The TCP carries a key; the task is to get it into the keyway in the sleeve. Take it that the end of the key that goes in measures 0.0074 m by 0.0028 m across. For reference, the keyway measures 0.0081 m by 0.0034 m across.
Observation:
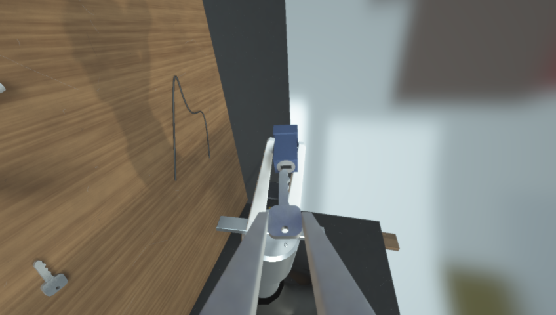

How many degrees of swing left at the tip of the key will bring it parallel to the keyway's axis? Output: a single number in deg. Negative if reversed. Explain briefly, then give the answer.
Tip at (284, 170)
30 mm back along its center line: (284, 207)
If it were straight, that would be at (284, 207)
The difference has a component of 0.5 px right
At about 1.68 px/mm, that's 0.5 / 1.68 = 0.3 mm
Its tail end leans asin(0.3 / 30) = 1° that way, so its tip points left
Answer: -1

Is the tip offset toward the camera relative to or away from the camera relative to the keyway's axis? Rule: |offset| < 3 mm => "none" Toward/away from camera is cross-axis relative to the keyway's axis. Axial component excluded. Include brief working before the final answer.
Tip at (284, 170), keyway at (286, 167)
Gap along the axis ≈ 4.2 mm
Pushed straight in, it lands at (284, 166)
Its miss has a component of 0.9 px toward the camera
Scale that way ≈ 0.96 px/mm
Offset = 0.9 / 0.96 = 0.9 mm
Answer: none

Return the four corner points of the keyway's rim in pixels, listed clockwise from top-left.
(280, 165), (291, 165), (291, 168), (280, 168)

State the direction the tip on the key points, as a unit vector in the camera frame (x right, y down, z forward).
[0.01, -0.69, 0.72]

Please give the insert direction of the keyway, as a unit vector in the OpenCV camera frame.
[0.02, -0.69, 0.73]
